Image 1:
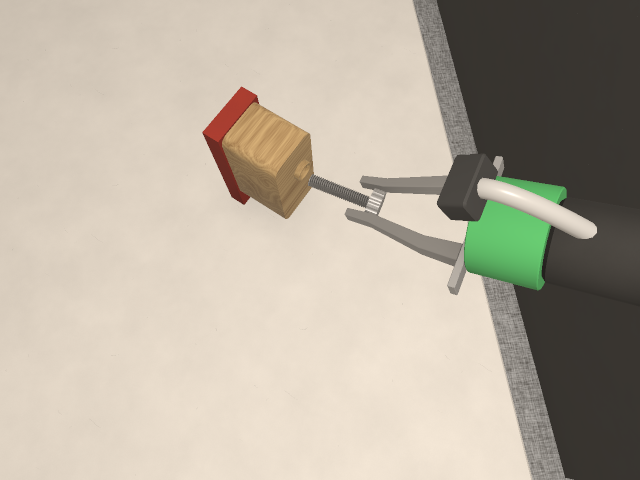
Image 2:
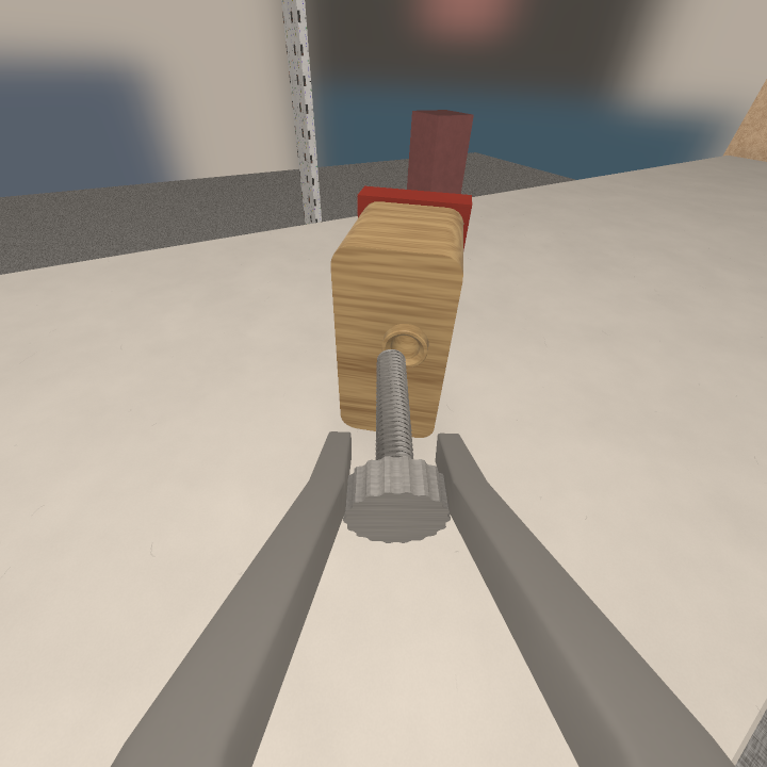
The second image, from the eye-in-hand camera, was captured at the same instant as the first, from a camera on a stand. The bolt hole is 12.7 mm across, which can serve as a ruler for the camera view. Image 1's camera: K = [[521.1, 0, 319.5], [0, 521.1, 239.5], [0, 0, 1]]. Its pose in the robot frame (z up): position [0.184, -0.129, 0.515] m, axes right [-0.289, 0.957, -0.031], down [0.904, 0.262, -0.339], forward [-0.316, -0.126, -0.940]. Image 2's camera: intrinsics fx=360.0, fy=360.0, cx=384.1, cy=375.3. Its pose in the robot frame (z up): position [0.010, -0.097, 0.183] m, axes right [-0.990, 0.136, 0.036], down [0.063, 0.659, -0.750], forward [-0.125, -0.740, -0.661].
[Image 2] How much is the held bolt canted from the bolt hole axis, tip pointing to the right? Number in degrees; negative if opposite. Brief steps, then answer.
Tip at (391, 359)
50 mm back along its center line: (394, 463)
If it were straight, that would be at (366, 460)
The difference has a component of 28.8 px to the right
At about 3.28 px/mm, that's 28.8 / 3.28 = 8.8 mm
Its rear end leans asin(8.8 / 50) = 10° that way, so its tip points to the left
Final answer: -10
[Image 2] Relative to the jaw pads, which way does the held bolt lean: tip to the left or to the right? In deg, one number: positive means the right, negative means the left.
0
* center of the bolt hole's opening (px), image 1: (304, 171)
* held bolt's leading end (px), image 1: (310, 179)
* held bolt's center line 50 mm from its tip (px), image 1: (361, 200)
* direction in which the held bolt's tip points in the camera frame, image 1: [-0.91, -0.38, 0.16]
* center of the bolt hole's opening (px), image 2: (404, 350)
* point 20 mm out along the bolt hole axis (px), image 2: (397, 381)
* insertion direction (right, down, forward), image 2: [0.17, -0.65, 0.74]
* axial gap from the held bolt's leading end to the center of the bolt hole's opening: 9.2 mm
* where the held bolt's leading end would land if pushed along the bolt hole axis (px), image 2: (394, 346)
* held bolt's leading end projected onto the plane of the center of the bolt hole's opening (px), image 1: (302, 174)
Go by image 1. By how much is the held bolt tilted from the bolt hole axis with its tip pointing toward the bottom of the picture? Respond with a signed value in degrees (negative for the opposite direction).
+9
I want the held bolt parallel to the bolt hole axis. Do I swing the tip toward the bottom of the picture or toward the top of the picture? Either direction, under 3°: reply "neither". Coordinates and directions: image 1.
up
